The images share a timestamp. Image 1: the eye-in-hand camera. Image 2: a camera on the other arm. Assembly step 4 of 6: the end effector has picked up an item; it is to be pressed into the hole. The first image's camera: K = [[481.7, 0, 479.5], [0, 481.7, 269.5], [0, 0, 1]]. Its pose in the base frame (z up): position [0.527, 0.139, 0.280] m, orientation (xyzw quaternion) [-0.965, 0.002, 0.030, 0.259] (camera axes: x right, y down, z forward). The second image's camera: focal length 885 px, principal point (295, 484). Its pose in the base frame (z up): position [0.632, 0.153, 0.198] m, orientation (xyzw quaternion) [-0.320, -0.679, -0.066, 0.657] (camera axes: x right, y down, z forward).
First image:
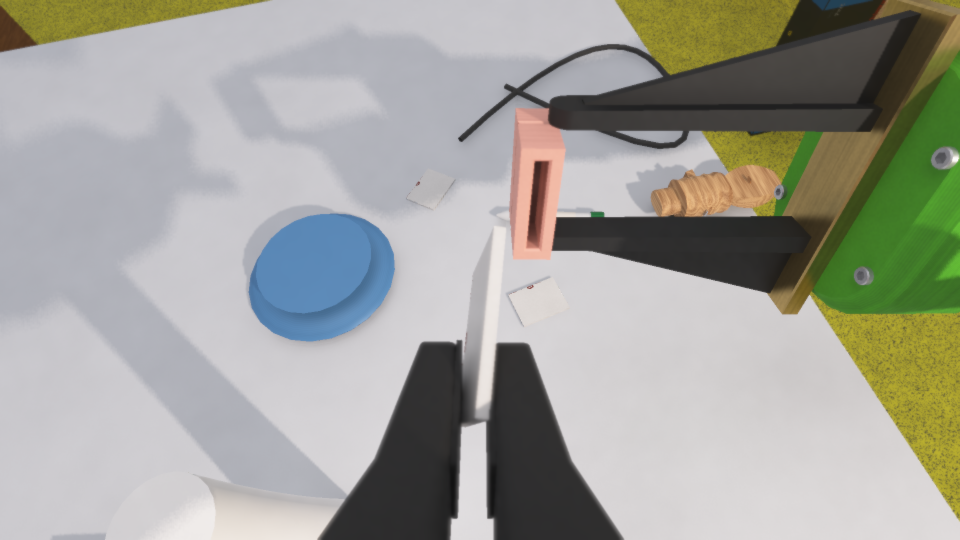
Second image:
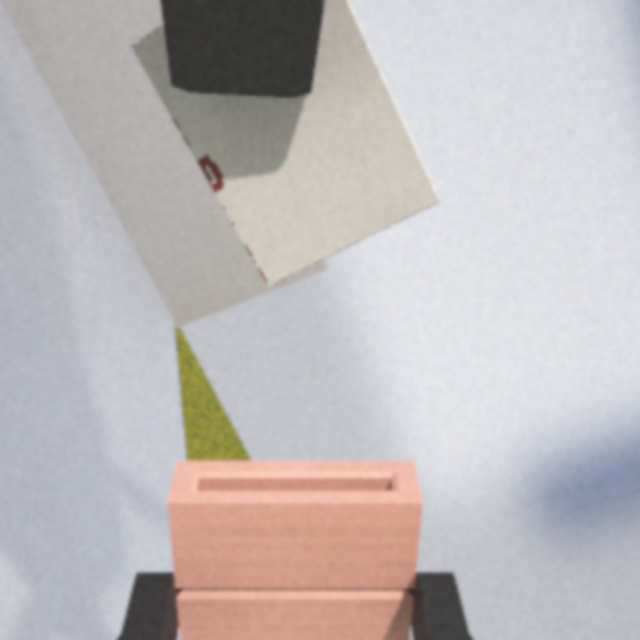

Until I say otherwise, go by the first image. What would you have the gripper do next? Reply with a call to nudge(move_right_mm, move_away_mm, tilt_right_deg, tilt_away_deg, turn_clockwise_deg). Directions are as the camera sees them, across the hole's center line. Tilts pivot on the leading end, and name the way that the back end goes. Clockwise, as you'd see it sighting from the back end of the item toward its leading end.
nudge(11.5, 8.7, 9, -28, -10)
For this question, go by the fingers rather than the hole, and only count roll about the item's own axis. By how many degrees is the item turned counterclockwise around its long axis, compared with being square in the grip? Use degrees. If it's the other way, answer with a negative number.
-9
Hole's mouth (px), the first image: (537, 208)
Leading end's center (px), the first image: (487, 252)
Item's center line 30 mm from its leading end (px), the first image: (471, 411)
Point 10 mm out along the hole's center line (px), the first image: (540, 232)
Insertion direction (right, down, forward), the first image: [0.00, -0.64, 0.77]
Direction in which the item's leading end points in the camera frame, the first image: [0.10, -0.93, 0.36]
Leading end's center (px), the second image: (351, 244)
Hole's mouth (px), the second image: (295, 480)
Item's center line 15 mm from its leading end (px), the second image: (293, 131)
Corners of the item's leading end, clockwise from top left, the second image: (271, 281), (440, 197), (439, 202), (268, 287)
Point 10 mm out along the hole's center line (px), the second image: (295, 412)
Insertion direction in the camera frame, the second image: [0.00, 0.84, 0.55]
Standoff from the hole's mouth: 27.0 mm
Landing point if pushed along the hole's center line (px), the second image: (344, 432)
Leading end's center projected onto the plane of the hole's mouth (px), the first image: (486, 182)
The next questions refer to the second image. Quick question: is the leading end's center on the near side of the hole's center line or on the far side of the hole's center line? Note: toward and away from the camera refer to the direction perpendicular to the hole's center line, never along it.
Far side
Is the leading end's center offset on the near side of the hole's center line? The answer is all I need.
No
